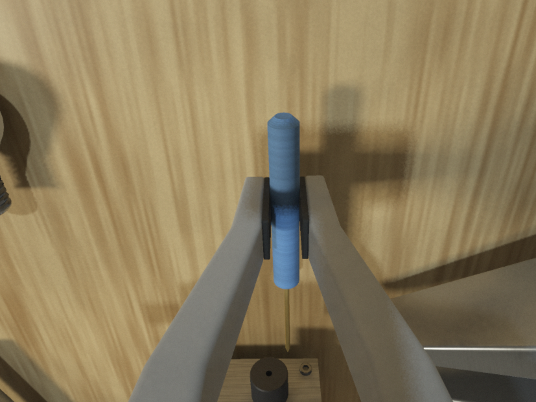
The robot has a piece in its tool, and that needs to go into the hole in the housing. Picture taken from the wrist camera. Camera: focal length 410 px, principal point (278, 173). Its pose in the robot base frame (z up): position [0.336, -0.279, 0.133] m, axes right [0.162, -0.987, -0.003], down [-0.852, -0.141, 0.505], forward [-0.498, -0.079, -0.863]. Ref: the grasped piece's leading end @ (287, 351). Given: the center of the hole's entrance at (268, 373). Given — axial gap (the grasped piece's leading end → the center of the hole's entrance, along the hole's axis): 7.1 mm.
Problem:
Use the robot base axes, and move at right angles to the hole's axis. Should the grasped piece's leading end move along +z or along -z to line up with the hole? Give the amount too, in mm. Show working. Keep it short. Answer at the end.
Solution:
Move right ≈ -7.6 mm, along [0.18, -0.98, -0.03]
Move to the far side ≈ -4.0 mm, along [-0.01, 0.03, -1.00]
z: -7.6 × -0.03 + -4.0 × -1.0 = 4.2 mm
=> +z, 4.2 mm
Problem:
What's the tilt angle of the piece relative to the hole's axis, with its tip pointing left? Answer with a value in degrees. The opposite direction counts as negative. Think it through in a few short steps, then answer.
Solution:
Tip at (287, 351)
50 mm back along its center line: (286, 254)
If it were straight, that would be at (286, 253)
The difference has a component of 0.6 px left
At about 3.07 px/mm, that's 0.6 / 3.07 = 0.2 mm
Its rear end leans asin(0.2 / 50) = 0° that way
=> 0
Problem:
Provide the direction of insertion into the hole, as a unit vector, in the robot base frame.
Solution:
[-0.98, -0.18, 0.00]
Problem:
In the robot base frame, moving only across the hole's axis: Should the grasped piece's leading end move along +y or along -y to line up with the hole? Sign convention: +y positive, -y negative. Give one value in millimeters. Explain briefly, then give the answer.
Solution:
Move right ≈ -7.6 mm, along [0.18, -0.98, -0.03]
Move to the far side ≈ -4.0 mm, along [-0.01, 0.03, -1.00]
y: -7.6 × -0.98 + -4.0 × 0.03 = 7.3 mm
=> 7.3
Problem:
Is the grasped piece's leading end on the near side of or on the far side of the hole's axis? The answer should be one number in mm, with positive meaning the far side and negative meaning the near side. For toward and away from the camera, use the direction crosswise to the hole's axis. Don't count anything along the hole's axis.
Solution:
4.0
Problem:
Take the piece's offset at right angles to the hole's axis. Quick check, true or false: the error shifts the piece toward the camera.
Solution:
False
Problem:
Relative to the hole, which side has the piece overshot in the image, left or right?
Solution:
Right
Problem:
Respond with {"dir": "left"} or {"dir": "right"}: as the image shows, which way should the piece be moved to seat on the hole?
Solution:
{"dir": "left"}
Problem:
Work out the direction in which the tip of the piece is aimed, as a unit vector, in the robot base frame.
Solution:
[-0.98, -0.18, -0.01]
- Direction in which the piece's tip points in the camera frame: [0.02, 0.86, 0.51]
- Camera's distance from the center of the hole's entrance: 17.7 cm
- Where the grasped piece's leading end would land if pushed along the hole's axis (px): (288, 363)
